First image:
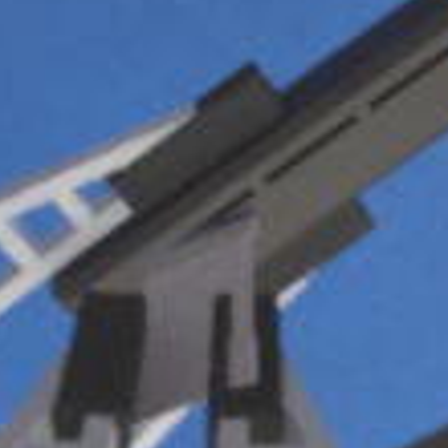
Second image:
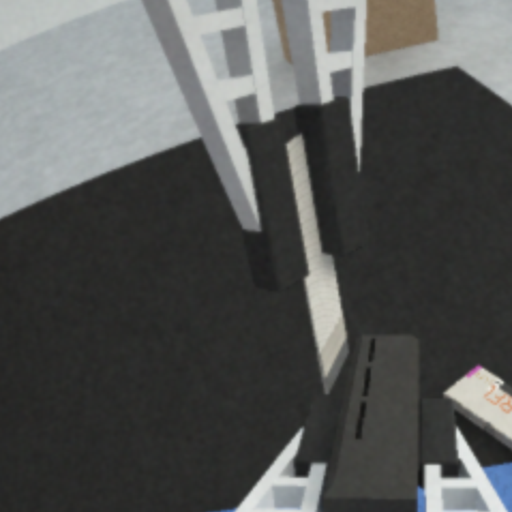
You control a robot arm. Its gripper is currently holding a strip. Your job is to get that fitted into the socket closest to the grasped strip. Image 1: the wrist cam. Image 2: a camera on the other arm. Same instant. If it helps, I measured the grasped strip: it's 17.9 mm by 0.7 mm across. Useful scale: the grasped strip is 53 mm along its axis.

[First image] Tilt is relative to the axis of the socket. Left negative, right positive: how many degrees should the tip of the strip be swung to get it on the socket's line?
-9°

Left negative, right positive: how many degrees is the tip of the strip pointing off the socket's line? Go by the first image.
9°

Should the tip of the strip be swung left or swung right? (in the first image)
It should be swung left.

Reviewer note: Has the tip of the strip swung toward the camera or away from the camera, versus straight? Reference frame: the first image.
The tip has swung 3° away from the camera.

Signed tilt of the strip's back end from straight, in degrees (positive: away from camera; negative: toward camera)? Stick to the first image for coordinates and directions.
-3°

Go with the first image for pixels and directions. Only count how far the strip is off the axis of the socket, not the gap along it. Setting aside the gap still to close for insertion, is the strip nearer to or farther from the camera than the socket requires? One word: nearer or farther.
nearer

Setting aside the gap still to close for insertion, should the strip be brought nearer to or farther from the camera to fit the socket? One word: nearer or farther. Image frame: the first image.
farther

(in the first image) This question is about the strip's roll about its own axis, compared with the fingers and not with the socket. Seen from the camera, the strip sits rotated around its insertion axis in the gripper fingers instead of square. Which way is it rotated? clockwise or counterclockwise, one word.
counterclockwise

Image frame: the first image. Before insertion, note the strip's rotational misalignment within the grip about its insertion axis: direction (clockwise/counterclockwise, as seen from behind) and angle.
Counterclockwise, 27°

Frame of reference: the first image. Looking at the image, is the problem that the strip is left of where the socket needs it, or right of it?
It's left of it.

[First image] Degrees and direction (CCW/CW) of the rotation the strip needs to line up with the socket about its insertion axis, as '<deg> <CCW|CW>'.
10 CCW

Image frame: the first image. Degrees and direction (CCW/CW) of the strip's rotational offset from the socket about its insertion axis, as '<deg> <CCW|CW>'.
10 CW

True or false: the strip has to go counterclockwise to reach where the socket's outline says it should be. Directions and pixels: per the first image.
True.
